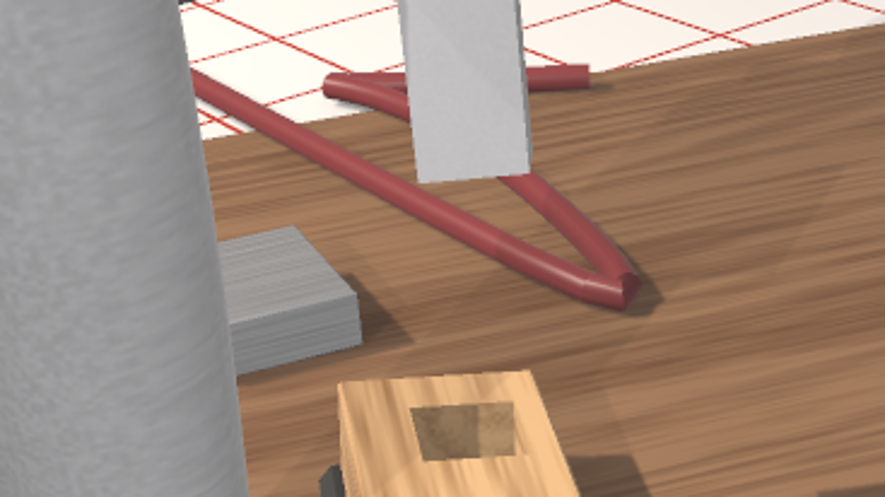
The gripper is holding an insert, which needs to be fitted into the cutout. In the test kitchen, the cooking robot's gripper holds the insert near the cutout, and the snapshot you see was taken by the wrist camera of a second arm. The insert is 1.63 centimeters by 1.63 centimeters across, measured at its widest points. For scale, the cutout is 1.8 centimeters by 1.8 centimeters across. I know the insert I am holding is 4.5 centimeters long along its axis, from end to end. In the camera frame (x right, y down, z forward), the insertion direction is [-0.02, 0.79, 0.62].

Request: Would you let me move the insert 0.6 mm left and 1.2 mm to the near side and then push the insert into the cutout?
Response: No. Swing the insert's rear end 6.6° right and 10.1° to the near side, pivoting on its tip. Twist it 12.0° counterclockwise, as seen from its rear end. Then make that move, and guide it straight in.
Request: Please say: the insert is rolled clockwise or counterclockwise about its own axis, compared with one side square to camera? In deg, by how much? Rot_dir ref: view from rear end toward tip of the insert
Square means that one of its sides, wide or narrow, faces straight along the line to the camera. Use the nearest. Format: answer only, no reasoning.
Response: 4.6° clockwise
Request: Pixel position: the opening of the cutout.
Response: (469, 430)
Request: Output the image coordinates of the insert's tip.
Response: (477, 167)
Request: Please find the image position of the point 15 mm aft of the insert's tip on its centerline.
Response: (466, 62)
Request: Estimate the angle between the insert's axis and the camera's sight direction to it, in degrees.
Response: 79.3
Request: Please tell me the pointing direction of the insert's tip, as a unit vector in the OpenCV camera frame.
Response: [0.10, 0.88, 0.47]
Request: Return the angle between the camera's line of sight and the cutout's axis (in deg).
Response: 60.7
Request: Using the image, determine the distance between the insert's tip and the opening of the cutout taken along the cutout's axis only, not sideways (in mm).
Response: 44.1
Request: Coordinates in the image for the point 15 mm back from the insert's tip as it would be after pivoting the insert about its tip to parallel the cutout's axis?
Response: (478, 65)
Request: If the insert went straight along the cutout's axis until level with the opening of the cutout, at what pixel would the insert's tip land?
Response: (473, 427)
